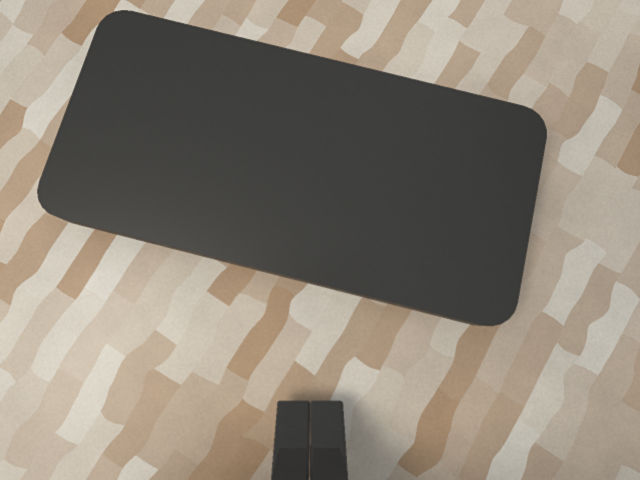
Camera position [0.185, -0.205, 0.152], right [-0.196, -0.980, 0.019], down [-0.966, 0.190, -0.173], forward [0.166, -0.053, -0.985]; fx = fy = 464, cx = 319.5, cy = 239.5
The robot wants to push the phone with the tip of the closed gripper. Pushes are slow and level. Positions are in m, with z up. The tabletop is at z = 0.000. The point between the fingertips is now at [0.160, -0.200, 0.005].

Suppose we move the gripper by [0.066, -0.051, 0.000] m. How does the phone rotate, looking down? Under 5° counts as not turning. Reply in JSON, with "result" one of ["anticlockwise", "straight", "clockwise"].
{"result": "anticlockwise"}

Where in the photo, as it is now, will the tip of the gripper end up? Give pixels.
[421, 170]

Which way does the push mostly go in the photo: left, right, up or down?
up

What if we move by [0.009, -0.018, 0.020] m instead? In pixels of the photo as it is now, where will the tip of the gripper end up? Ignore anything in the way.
[370, 373]
